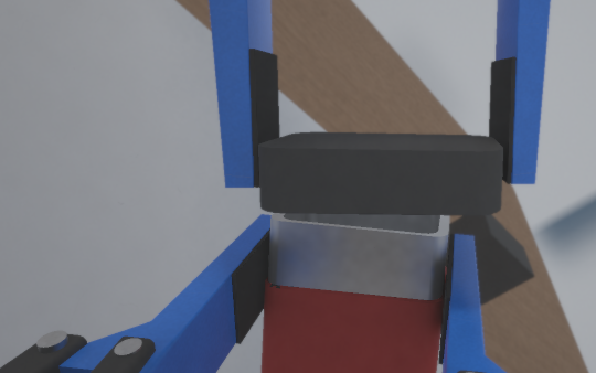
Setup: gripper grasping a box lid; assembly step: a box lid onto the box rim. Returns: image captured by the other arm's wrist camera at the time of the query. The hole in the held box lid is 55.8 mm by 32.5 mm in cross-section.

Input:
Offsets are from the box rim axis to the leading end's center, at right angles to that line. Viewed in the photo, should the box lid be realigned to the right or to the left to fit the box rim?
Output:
Left
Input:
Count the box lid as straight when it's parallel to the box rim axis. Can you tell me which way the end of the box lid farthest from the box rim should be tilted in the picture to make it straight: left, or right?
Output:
Right
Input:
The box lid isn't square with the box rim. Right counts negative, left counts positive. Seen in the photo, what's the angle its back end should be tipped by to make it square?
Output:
-4°
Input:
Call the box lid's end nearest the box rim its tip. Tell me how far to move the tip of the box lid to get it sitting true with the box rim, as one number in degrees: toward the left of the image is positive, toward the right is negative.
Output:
4°
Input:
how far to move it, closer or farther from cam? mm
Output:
farther, 23.7 mm
